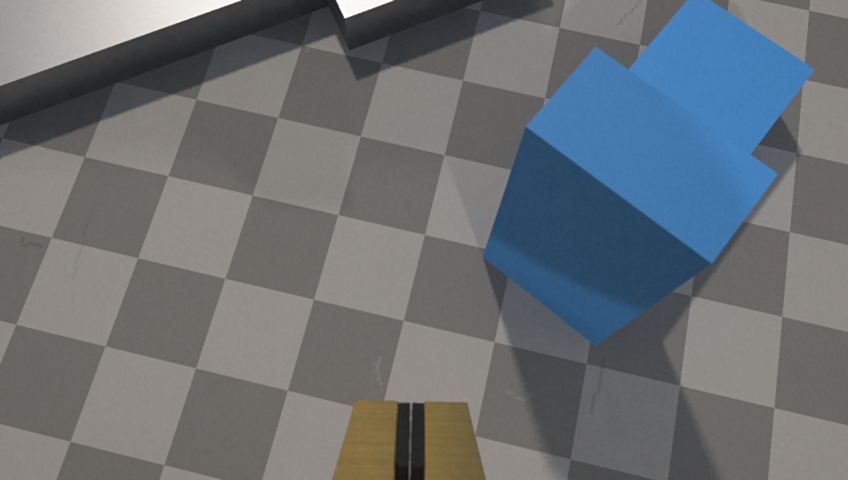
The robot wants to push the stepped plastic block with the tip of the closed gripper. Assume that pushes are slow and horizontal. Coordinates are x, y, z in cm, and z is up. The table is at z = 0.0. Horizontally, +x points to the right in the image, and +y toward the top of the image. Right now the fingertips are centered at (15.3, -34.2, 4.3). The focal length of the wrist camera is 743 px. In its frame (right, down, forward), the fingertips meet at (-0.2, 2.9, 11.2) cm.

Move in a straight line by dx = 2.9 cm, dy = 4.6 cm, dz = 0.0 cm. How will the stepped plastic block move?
It slides, and turns clockwise by about 10° (seen from above).

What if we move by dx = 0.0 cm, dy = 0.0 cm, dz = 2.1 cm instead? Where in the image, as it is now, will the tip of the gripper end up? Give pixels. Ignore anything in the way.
(410, 421)

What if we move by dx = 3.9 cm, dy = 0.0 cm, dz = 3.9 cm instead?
(791, 409)
